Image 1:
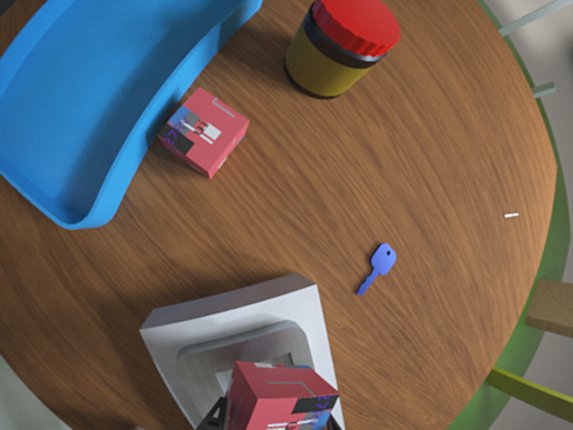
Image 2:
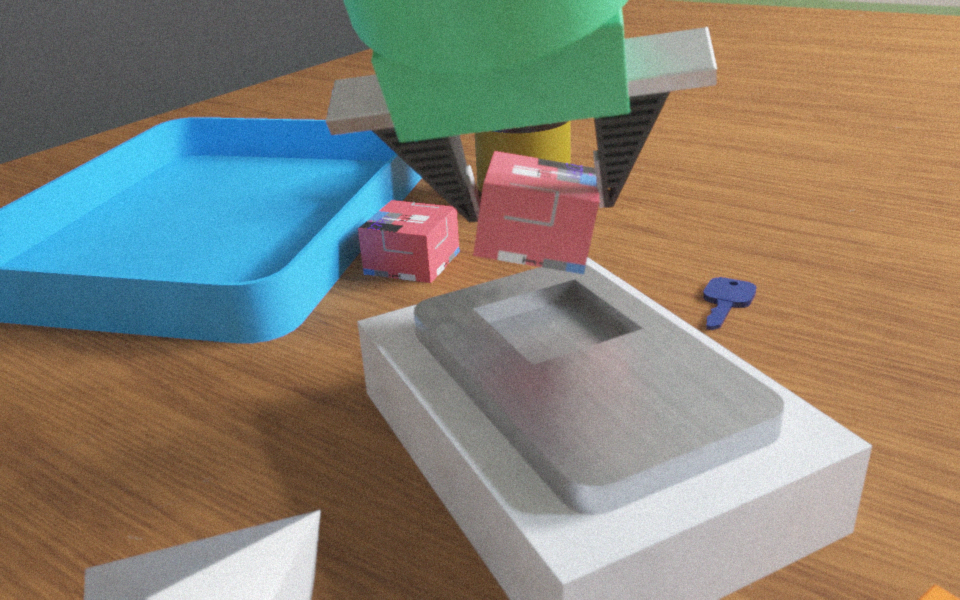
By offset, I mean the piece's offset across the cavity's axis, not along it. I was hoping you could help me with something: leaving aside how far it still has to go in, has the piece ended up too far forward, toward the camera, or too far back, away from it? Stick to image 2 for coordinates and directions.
back

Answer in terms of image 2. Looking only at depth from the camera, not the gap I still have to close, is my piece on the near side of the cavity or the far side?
It's on the far side.

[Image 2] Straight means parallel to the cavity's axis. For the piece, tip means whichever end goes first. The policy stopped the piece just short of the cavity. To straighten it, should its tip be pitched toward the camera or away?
Its tip should be pitched away from the camera.

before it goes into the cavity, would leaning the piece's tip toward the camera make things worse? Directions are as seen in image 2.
yes

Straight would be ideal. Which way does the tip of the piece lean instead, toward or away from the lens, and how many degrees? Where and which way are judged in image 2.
Toward the lens, 3°

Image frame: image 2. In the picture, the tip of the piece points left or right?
left

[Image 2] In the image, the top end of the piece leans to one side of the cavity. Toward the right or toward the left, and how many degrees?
Toward the right, 11°

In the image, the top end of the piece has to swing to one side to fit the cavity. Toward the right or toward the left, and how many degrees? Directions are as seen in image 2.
Toward the left, 11°

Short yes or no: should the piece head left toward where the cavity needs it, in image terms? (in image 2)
No

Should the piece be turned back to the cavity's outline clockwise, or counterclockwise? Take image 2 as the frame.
counterclockwise

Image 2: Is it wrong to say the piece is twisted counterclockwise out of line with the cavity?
Yes
